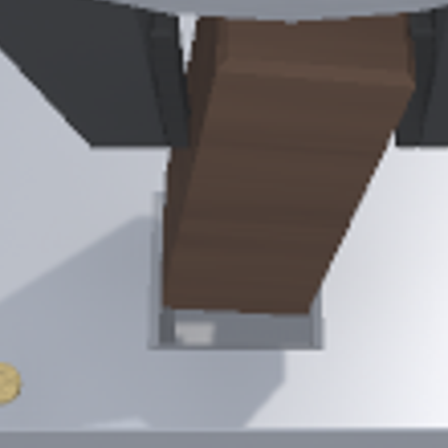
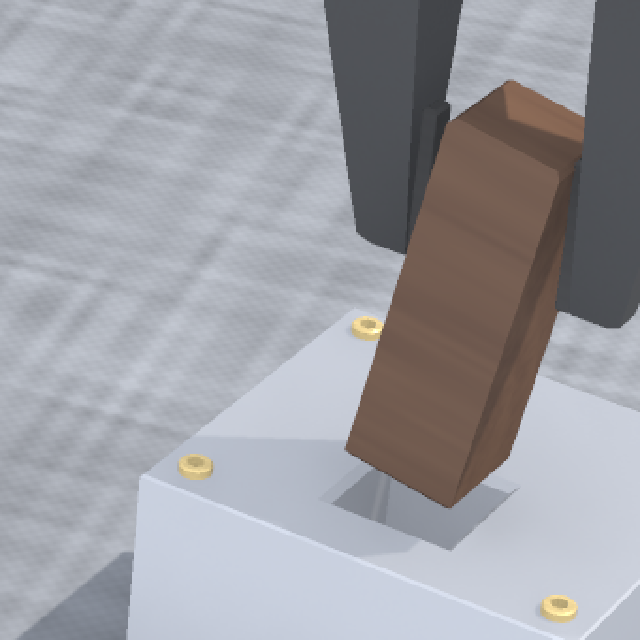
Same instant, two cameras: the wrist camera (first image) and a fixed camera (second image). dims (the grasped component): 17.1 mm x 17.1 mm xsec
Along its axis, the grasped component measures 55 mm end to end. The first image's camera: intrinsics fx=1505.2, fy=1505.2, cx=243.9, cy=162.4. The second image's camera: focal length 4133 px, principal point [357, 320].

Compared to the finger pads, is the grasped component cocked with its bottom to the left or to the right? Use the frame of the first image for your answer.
left

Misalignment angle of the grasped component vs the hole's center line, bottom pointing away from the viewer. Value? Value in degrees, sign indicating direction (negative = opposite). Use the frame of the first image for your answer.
0
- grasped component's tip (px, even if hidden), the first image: [233, 247]
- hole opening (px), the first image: [235, 268]
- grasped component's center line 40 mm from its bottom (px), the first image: [288, 77]
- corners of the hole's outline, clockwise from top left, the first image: [162, 200], [310, 199], [312, 340], [157, 340]
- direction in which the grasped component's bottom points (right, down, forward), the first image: [-0.14, 0.46, 0.88]
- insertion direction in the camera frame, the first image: [0.03, 0.44, 0.90]
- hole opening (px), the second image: [420, 492]
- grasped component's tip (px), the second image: [425, 459]
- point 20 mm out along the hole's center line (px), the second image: [435, 367]
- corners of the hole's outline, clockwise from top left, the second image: [329, 498], [394, 442], [510, 486], [447, 543]
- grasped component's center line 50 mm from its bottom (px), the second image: [524, 158]
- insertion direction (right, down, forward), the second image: [-0.10, 0.86, 0.50]
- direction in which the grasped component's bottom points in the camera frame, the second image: [-0.25, 0.81, 0.54]
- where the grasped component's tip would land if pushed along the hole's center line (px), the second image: [421, 490]
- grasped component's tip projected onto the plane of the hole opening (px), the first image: [235, 264]

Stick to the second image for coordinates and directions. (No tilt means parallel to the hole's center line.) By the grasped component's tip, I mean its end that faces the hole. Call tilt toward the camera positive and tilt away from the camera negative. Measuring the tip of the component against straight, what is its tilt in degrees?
-3°
